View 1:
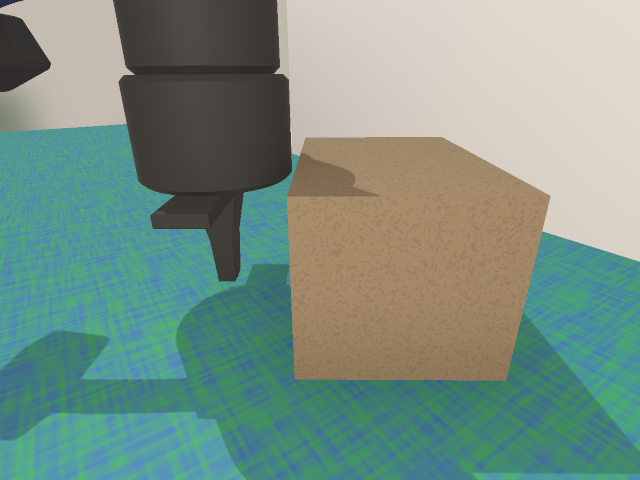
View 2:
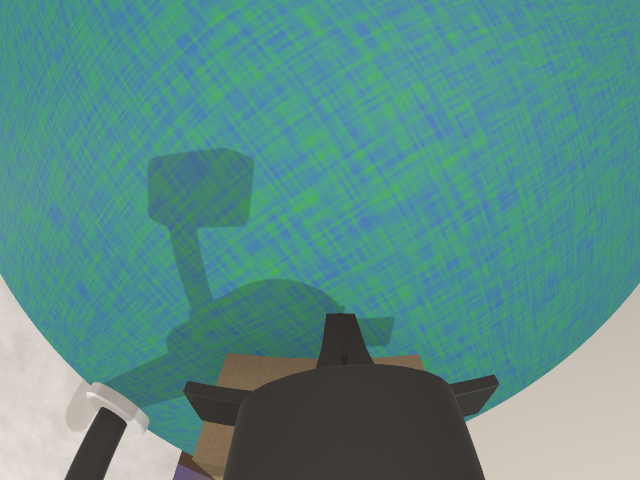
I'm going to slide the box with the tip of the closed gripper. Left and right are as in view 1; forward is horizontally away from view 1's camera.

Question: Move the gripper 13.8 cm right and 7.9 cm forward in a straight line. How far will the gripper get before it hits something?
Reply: About 0.6 cm
